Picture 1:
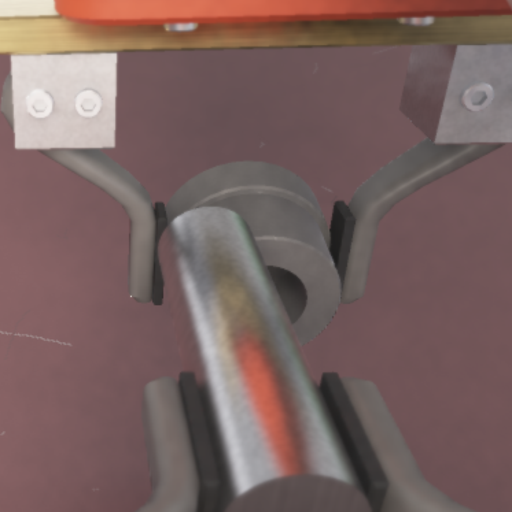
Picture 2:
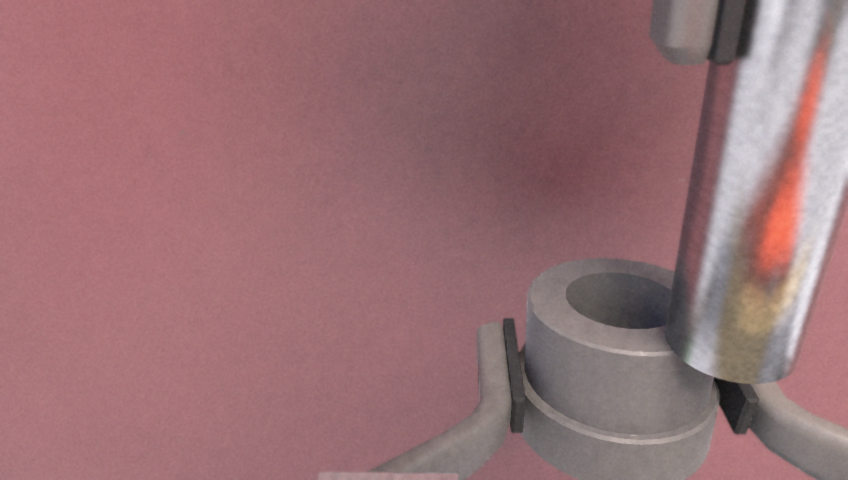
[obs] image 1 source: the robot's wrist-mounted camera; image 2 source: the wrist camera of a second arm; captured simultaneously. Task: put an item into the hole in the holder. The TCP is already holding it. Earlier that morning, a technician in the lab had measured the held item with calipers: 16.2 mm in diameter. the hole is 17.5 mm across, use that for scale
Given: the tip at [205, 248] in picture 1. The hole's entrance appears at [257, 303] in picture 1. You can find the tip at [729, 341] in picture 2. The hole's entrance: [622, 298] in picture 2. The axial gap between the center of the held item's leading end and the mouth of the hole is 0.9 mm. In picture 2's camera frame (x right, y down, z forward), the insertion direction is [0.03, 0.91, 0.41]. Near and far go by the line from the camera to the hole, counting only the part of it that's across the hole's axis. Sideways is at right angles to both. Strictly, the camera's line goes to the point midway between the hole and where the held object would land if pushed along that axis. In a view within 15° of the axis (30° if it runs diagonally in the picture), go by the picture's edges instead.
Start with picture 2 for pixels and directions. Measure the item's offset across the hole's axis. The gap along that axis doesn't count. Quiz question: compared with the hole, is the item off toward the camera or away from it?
Toward it
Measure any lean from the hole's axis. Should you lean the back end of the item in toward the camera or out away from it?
away
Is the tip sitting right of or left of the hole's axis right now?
right
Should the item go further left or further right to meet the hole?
left
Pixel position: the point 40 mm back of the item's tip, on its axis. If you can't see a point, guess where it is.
[803, 31]
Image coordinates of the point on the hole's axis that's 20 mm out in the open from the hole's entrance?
[637, 177]
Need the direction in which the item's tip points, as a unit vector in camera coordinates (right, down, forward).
[0.07, 0.87, 0.49]
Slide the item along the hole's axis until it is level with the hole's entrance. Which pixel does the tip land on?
[728, 346]
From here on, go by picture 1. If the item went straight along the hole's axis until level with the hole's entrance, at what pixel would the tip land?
[204, 245]
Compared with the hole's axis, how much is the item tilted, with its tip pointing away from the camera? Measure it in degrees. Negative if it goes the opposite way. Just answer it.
4.2
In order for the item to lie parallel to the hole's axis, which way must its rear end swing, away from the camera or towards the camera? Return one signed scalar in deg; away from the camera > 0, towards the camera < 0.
4.2
